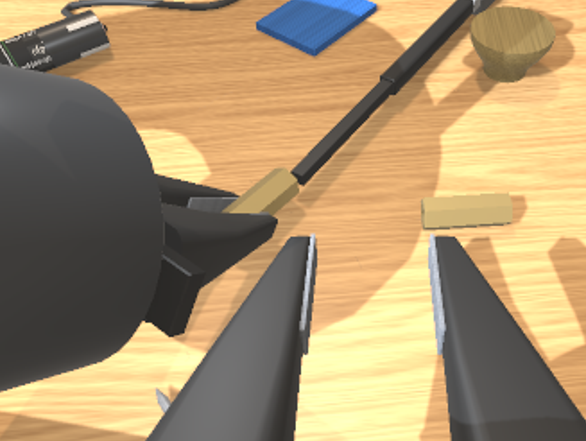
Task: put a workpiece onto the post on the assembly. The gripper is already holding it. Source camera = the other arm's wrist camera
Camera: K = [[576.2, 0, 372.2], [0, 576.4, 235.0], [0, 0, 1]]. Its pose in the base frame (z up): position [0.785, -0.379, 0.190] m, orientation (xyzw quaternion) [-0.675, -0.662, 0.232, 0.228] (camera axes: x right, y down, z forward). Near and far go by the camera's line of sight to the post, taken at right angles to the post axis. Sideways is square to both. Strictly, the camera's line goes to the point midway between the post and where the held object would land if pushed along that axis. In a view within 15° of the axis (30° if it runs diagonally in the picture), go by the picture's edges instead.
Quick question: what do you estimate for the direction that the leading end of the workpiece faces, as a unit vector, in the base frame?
[-0.80, 0.60, -0.05]
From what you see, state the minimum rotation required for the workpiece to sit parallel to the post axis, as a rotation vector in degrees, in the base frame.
[1, 2, 4]
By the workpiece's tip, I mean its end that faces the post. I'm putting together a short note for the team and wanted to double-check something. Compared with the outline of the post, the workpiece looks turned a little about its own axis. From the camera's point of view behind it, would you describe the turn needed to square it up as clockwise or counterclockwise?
Counterclockwise
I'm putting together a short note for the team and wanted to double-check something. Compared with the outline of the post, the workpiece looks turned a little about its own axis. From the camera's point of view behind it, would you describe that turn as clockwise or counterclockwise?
Clockwise
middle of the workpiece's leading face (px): (287, 179)
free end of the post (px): (297, 178)
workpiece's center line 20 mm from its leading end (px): (255, 207)
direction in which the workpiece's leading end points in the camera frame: [0.59, -0.61, 0.53]
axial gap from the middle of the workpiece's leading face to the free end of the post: 3.1 mm
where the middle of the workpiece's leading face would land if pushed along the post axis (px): (292, 175)
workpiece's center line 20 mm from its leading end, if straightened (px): (258, 210)
